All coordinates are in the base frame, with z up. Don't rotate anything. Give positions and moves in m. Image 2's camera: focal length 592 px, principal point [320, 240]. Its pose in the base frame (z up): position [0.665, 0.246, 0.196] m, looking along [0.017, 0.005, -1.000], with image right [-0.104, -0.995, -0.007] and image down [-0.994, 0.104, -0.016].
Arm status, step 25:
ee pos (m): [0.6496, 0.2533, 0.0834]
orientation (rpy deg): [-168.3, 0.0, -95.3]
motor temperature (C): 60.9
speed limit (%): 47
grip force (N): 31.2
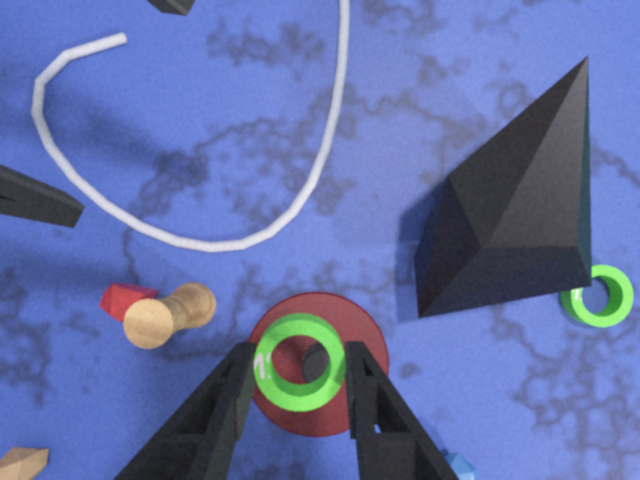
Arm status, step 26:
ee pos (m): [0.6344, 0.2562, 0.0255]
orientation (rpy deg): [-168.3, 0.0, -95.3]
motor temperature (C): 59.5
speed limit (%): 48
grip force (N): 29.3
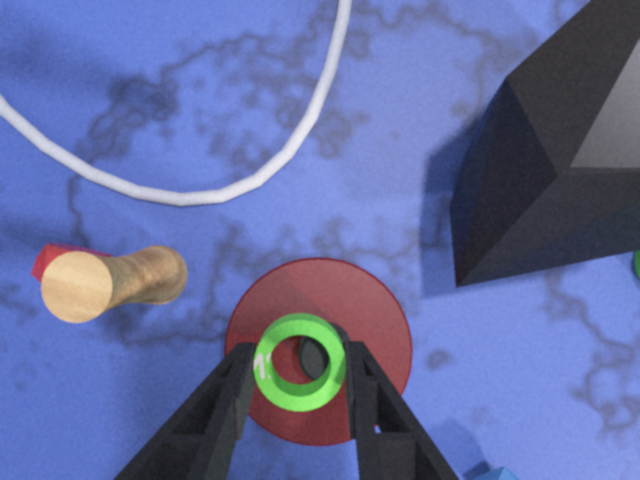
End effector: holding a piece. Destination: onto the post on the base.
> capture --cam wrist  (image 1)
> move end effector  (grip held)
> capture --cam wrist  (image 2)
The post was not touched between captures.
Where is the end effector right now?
[0.6344, 0.2562, 0.0255]
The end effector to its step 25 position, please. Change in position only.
[0.0152, -0.0029, 0.0579]
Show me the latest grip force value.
29.3 N
